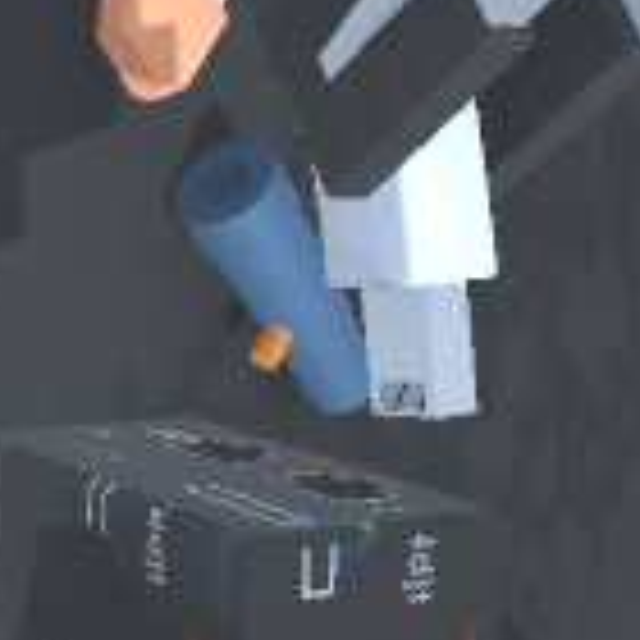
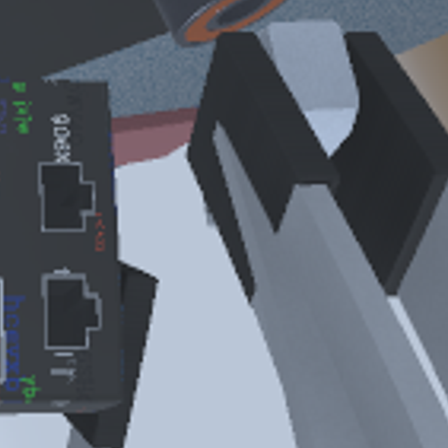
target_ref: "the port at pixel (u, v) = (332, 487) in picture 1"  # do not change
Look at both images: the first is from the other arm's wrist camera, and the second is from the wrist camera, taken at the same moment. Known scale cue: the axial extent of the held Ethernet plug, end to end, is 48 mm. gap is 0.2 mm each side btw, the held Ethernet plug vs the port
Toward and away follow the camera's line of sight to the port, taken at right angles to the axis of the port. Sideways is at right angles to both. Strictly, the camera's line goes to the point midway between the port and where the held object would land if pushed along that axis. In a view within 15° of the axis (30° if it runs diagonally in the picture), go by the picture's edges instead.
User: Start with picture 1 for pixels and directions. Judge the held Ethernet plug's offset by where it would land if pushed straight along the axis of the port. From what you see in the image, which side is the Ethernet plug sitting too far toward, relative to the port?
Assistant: The right

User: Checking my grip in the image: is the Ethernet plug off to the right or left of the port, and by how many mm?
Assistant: Right, 9.9 mm

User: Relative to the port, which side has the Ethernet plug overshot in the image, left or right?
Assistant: Right

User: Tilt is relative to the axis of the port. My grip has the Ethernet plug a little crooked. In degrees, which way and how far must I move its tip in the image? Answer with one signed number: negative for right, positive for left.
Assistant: 6°

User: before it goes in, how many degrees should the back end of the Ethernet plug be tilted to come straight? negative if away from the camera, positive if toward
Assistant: +2°

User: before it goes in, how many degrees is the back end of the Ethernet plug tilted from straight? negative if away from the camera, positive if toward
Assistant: -2°

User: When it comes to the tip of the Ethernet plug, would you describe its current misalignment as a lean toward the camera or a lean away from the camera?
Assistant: Toward

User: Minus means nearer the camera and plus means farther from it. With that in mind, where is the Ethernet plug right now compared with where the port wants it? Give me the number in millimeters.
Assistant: +33.9 mm

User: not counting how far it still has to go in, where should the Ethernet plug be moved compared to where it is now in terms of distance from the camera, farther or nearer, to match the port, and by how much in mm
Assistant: nearer, 33.9 mm

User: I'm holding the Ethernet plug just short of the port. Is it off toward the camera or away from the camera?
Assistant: It's off away from the camera.
